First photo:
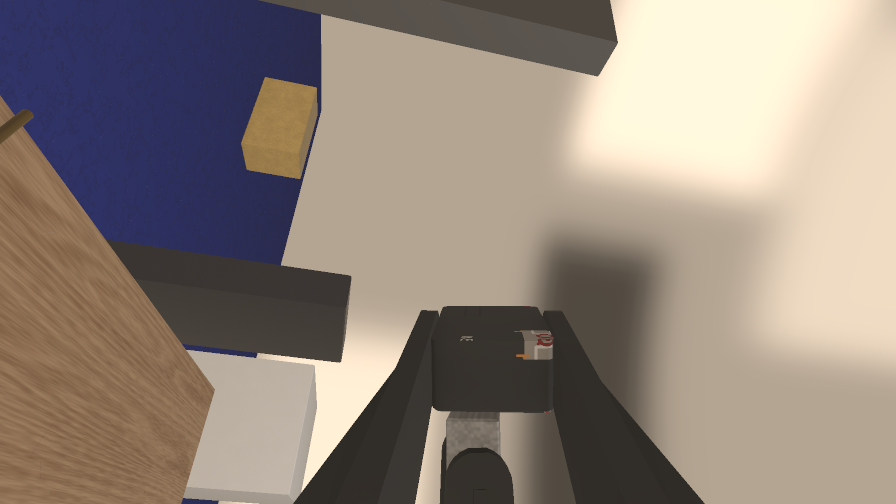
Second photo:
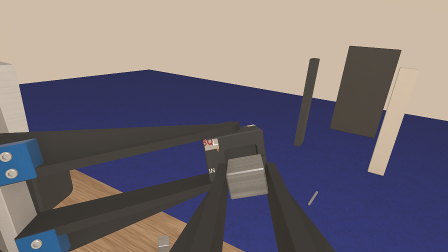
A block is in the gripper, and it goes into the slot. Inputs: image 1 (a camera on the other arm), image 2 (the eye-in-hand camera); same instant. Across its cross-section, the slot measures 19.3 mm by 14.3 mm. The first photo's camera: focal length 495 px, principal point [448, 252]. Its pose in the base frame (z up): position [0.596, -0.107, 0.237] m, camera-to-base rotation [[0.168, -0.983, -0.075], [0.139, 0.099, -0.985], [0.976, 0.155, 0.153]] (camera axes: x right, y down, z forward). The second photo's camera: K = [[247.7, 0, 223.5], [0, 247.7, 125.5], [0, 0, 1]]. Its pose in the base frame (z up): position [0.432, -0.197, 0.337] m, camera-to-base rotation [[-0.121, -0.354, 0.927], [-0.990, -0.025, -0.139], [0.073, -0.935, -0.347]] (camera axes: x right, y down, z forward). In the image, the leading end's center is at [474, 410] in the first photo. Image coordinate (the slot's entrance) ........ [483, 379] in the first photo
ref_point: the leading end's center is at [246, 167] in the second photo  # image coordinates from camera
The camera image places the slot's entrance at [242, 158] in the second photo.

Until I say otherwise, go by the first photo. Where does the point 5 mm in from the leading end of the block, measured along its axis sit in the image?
[474, 430]
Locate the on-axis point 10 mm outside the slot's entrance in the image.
[483, 417]
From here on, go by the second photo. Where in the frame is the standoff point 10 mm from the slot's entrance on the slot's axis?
[245, 164]
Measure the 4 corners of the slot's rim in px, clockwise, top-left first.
[223, 149], [256, 143], [259, 166], [227, 173]
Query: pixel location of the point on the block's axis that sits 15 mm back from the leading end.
[246, 178]
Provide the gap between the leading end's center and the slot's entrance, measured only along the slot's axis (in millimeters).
8.5
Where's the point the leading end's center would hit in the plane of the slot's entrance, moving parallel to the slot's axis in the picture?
[243, 162]
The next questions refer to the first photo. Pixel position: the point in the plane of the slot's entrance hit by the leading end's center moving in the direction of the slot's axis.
[474, 379]
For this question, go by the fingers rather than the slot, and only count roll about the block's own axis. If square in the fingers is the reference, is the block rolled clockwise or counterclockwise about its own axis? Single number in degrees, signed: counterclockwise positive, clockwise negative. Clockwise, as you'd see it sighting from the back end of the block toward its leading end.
9
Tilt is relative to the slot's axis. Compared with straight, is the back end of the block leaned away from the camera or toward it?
Toward the camera
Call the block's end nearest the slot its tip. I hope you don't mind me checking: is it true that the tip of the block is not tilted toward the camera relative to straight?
Yes
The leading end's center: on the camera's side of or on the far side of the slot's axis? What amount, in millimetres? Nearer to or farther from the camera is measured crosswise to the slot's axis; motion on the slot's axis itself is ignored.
0.2 mm to the far side
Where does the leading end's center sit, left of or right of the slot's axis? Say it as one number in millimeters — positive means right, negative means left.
-2.4
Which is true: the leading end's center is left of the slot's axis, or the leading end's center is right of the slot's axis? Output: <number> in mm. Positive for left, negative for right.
2.4
